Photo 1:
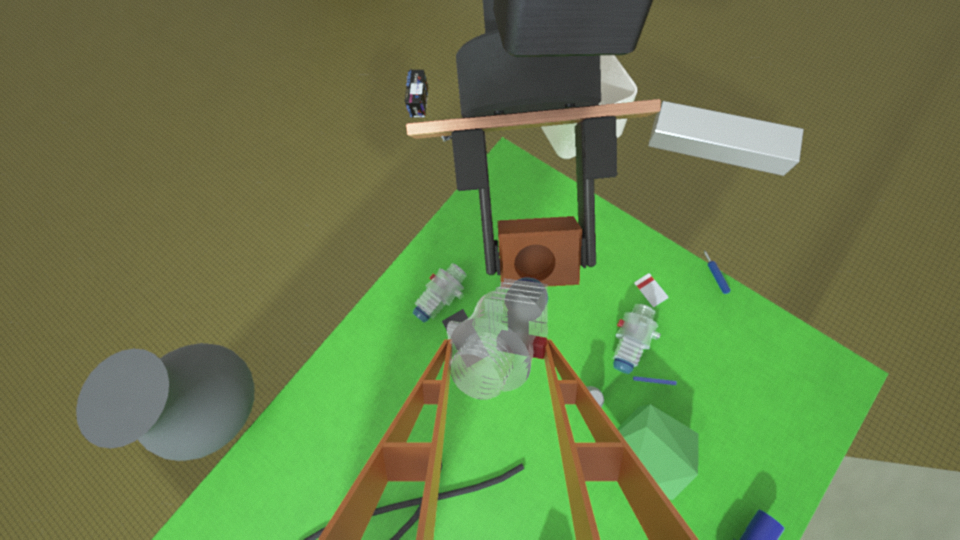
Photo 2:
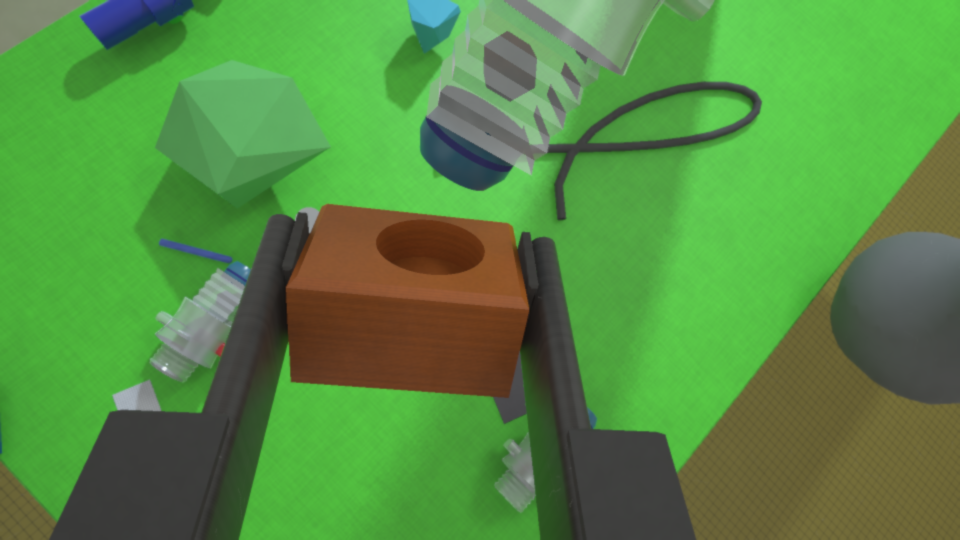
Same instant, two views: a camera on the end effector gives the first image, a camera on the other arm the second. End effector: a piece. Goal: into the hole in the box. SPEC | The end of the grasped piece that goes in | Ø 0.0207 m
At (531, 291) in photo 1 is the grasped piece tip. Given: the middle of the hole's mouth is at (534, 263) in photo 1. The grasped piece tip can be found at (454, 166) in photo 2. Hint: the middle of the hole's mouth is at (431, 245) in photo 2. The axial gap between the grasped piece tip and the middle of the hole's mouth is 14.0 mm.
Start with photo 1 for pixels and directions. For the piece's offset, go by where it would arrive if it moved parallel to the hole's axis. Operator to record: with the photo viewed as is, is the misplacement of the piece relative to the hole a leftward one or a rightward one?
Leftward
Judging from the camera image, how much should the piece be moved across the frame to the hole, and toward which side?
5.2 mm toward the right
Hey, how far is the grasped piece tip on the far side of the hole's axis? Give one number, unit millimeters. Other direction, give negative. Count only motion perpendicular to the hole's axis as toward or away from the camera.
9.2
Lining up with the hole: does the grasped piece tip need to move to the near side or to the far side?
Near side
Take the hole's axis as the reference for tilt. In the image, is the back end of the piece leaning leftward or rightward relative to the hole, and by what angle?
Leftward, 22°
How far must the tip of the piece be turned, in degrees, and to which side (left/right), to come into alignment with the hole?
22 degrees, left
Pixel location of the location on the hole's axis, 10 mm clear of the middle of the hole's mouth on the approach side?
(536, 271)
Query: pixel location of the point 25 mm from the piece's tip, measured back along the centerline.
(516, 315)
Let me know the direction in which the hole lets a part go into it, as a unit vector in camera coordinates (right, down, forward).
[0.00, -0.45, 0.89]
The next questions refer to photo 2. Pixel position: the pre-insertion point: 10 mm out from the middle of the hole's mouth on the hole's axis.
(435, 202)
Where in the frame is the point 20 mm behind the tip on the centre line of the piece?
(504, 84)
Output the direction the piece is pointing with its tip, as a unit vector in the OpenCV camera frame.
[-0.51, 0.73, 0.45]
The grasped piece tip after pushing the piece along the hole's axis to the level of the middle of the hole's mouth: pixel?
(447, 224)
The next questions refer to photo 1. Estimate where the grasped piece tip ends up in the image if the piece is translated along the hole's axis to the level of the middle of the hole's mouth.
(529, 280)
